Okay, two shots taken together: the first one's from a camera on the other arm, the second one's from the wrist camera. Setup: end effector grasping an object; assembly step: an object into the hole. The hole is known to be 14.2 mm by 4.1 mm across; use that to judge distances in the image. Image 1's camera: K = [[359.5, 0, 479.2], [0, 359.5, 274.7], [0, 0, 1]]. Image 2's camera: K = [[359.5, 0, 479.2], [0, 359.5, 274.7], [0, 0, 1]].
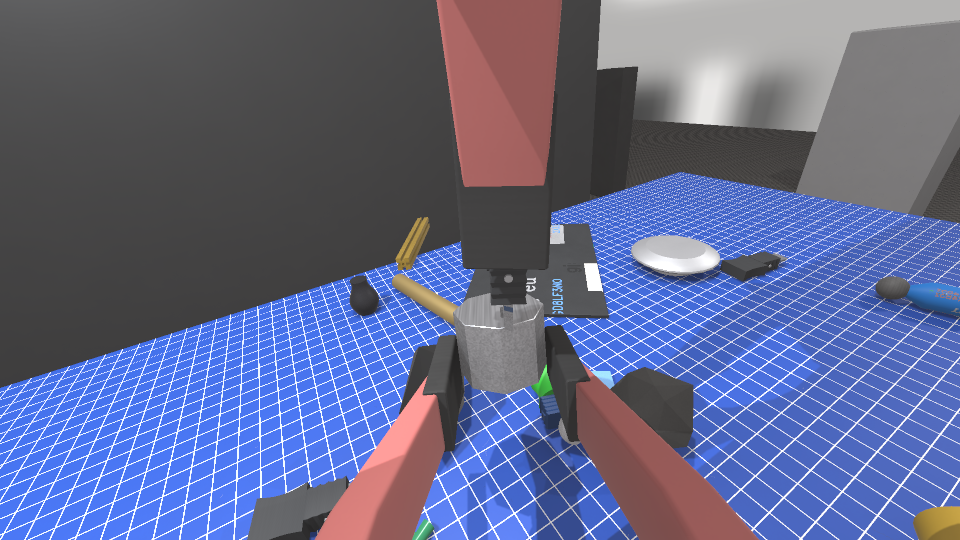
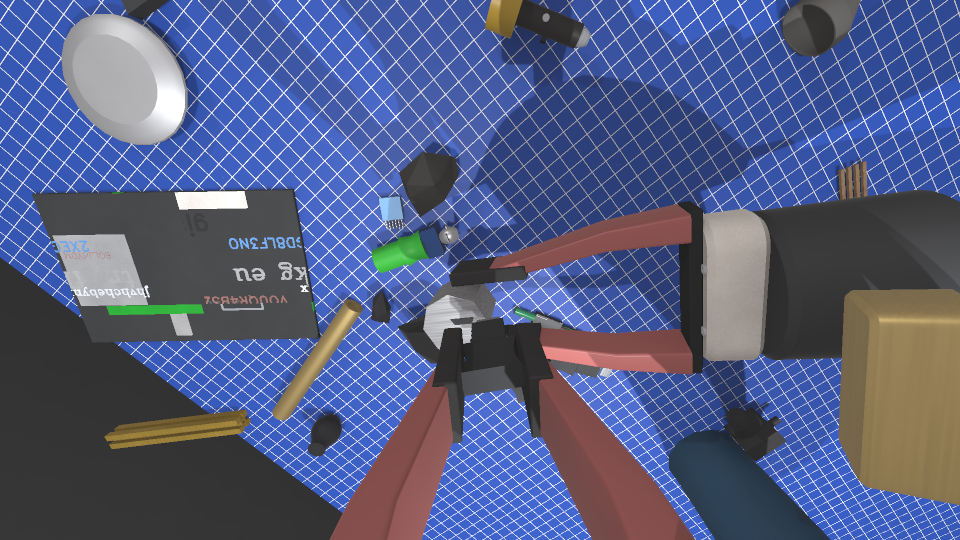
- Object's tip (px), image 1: (507, 321)
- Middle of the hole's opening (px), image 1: (505, 311)
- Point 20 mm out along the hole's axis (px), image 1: (500, 267)
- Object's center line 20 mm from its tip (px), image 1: (507, 276)
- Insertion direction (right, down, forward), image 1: [0.11, 0.94, 0.32]
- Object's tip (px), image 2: (488, 320)
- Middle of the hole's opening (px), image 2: (462, 321)
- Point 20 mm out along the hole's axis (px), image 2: (453, 339)
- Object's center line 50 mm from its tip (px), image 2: (491, 368)
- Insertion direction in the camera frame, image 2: [0.18, -0.36, 0.91]
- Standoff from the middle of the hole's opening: 3.1 mm
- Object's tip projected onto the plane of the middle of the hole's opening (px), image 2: (489, 317)
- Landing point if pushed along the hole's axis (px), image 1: (508, 328)
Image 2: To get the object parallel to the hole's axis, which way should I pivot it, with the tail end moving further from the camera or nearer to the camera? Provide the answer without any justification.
Further
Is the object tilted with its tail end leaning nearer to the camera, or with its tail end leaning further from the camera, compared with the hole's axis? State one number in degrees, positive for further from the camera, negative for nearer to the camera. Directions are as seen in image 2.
-9
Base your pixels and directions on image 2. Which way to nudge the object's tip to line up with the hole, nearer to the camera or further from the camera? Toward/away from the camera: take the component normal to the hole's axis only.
Further
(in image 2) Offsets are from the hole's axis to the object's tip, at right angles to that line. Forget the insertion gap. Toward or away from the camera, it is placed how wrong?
Too much toward the camera
